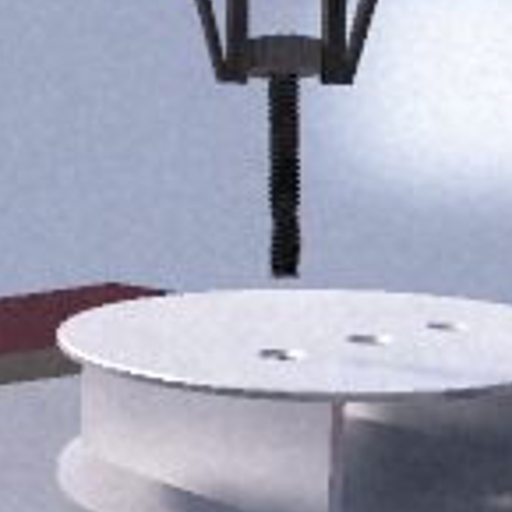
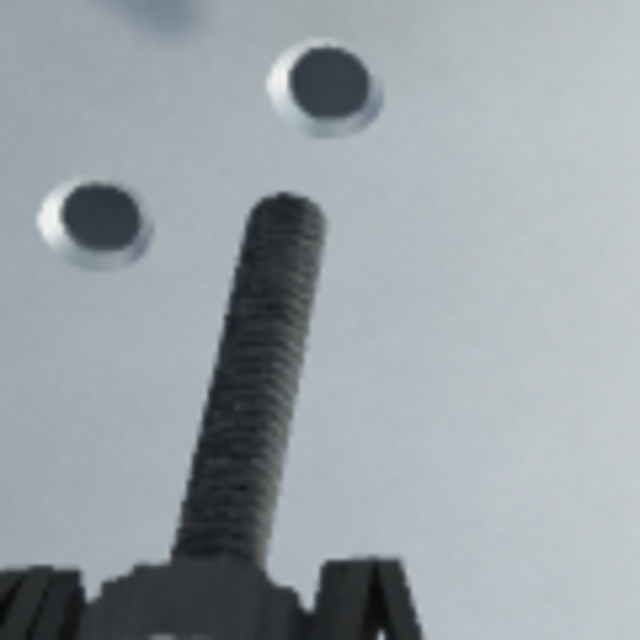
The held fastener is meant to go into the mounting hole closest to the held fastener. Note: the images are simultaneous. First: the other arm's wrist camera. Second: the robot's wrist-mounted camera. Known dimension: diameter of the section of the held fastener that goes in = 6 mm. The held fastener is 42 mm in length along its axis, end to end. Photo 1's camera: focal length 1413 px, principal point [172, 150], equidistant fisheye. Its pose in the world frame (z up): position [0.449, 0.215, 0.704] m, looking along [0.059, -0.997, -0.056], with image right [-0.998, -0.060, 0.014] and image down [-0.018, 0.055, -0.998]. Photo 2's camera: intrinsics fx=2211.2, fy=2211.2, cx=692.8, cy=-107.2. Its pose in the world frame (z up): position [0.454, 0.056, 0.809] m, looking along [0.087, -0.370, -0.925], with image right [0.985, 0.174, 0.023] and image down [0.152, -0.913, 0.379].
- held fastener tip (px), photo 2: [288, 221]
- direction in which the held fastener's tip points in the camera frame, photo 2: [-0.02, -0.55, 0.84]
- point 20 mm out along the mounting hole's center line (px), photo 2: [290, 221]
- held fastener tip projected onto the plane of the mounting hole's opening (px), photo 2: [312, 136]
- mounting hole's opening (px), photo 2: [327, 89]
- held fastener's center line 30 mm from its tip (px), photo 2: [221, 546]
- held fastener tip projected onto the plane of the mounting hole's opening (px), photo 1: [283, 349]
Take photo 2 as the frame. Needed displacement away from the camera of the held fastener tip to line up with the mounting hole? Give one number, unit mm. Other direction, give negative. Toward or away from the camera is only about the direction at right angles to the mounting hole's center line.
-4.4
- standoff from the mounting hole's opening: 12.8 mm
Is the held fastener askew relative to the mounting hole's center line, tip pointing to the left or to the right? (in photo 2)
left
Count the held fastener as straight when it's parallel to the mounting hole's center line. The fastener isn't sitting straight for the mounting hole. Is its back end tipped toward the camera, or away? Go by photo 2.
Away
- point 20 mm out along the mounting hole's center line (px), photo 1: [282, 240]
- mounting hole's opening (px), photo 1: [279, 354]
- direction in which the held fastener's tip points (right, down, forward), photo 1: [0.00, 0.99, -0.13]
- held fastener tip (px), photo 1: [285, 278]
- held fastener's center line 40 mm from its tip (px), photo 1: [283, 54]
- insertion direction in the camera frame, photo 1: [-0.01, 1.00, 0.06]
